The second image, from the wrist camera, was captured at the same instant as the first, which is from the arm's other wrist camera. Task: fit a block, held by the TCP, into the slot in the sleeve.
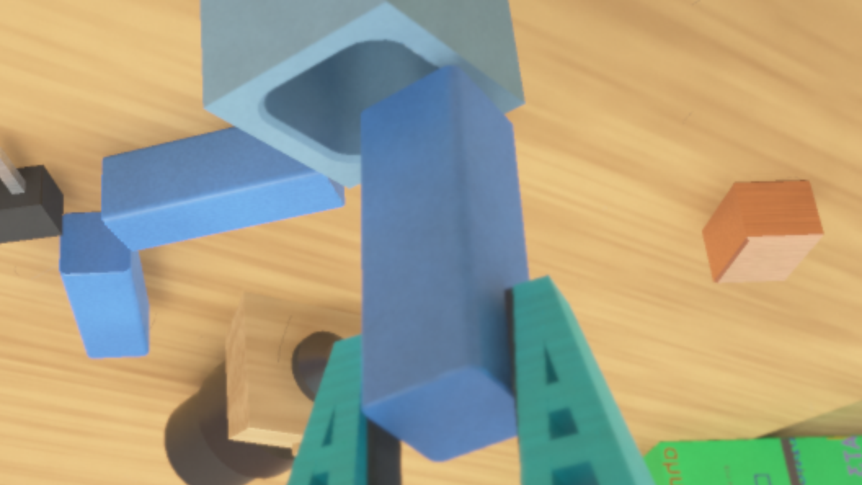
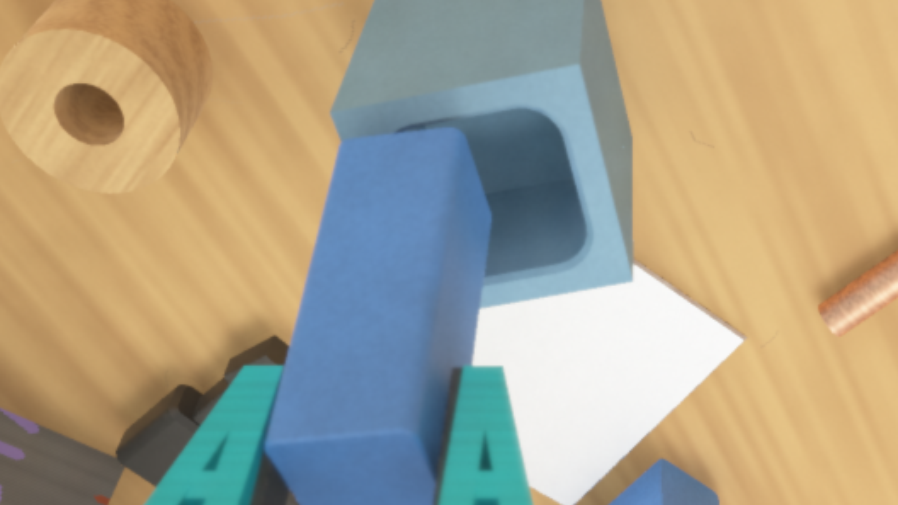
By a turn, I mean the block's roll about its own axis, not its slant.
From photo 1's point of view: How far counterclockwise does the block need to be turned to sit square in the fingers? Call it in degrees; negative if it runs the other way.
-8
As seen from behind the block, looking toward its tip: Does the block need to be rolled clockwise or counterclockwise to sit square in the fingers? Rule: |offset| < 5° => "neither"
Clockwise
